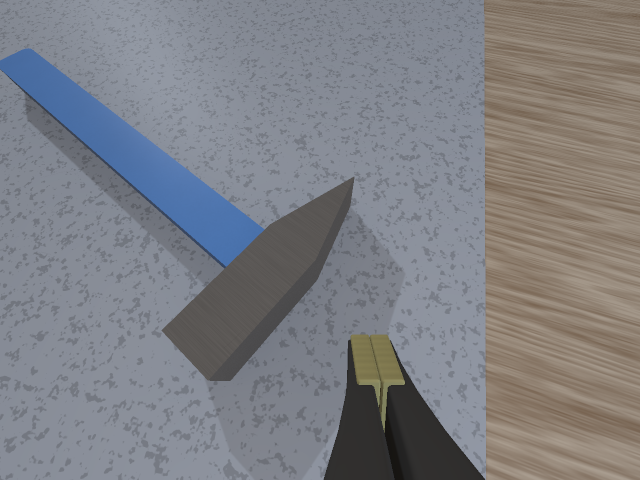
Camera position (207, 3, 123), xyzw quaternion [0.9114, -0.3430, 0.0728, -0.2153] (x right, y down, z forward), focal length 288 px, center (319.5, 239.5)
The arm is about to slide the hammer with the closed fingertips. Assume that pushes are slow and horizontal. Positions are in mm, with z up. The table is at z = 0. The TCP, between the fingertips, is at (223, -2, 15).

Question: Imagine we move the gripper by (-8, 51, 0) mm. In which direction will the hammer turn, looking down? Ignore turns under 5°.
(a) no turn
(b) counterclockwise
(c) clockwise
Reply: a

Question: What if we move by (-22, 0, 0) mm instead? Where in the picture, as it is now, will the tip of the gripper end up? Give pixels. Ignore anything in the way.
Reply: (321, 406)
